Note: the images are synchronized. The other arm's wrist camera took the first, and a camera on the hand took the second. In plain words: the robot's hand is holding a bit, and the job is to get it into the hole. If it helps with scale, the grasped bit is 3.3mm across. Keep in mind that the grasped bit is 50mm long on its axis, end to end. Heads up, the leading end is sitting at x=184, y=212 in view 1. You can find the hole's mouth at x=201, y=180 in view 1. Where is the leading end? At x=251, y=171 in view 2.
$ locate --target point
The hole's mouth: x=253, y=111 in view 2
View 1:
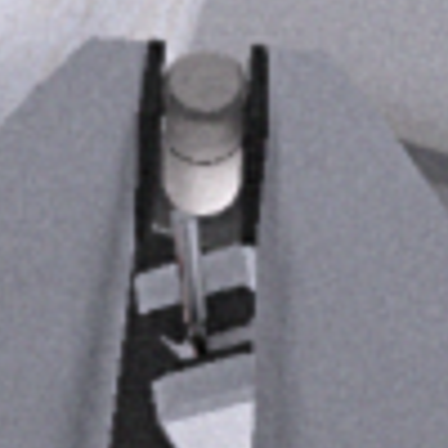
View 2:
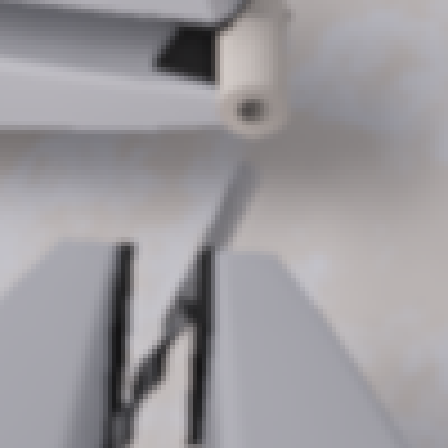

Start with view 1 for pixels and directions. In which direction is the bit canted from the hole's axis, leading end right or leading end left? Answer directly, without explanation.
Left
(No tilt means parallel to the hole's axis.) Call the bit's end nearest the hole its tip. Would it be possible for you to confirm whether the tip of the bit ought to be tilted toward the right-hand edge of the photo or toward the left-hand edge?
It ought to be tilted toward the right-hand edge.
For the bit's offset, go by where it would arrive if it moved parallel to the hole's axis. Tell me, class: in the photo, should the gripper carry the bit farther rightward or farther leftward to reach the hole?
It should carry it farther rightward.
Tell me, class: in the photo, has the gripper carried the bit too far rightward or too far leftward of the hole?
It has carried it too far leftward.
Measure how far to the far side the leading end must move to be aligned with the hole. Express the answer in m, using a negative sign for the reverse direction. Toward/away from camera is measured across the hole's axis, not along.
0.0005
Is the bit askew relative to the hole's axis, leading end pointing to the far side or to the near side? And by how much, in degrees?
Far side, 18°
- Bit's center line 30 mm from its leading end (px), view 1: x=197, y=347
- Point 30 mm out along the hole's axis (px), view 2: x=252, y=306
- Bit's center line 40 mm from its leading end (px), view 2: x=118, y=436
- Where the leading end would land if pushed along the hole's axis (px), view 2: x=251, y=122
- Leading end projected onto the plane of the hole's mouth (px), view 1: x=184, y=184
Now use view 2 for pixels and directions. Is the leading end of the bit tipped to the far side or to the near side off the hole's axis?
Far side
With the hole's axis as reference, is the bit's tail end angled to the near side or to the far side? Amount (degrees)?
Near side, 2°
